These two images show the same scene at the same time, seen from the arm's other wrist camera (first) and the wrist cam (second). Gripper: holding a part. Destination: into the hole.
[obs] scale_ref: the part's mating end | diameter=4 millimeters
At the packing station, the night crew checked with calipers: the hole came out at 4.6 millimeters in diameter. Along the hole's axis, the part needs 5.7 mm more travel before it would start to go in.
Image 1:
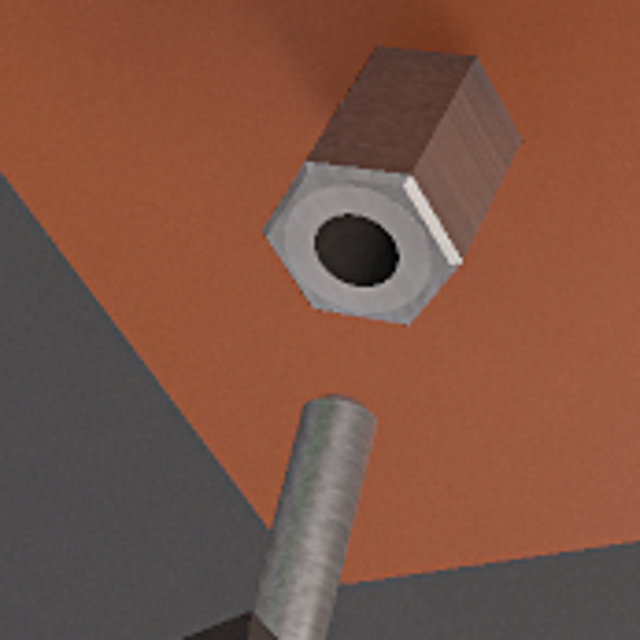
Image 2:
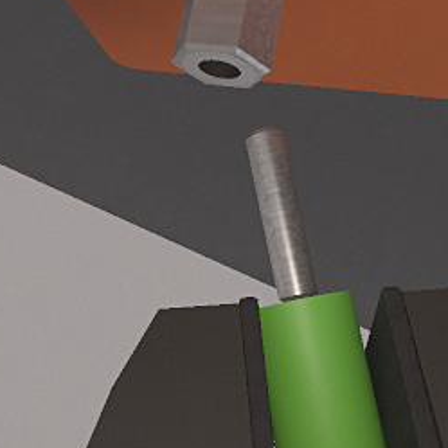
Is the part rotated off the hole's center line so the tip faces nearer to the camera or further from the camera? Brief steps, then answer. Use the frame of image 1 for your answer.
If it were straight, the part would be seen about 46° from end-on
It's seen about 65° from end-on
Its tail end leans 65 - 46 = 19° further from the camera, so its tip points nearer to the camera
=> Nearer
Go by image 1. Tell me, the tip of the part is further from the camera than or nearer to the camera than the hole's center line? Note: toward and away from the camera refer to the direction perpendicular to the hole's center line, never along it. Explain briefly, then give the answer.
Image 1: tip at [342, 406], hole at [356, 250]
Image 2: tip at [263, 131], hole at [219, 69]
Let g be the gap along the axis, d the offset away from image 1's camera, and s the offset to the right in image 1
s ≈ 3.2 mm
In image 1 it looks 7.3 mm out along the axis: 0.66 g + 0.75 d - 0.02 s = 7.3
In image 2 it looks 5.3 mm out along the axis: 0.92 g + 0.23 d - 0.32 s = 5.3
Solving: g = 5.7 mm, d = 4.8 mm
=> Further
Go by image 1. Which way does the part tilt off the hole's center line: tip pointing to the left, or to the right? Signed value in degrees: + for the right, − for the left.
-13
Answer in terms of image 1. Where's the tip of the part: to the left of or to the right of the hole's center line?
Right
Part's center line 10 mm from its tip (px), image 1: [297, 582]
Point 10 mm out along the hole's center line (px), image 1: [287, 374]
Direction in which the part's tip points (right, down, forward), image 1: [0.27, -0.93, 0.27]
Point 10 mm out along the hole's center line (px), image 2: [201, 159]
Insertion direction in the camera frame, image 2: [0.18, -0.97, 0.19]
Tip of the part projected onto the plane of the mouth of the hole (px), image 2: [272, 81]
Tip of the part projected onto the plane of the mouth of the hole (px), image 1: [377, 338]
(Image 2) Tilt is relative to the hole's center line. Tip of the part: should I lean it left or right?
Right.
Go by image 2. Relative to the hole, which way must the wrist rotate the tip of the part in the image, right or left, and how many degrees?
Right, 22 degrees
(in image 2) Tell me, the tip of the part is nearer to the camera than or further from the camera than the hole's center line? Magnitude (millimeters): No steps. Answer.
0.5 mm further
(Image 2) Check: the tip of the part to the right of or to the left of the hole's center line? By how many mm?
5.7 mm right
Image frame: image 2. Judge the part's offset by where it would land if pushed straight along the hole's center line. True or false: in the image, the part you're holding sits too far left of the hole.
False
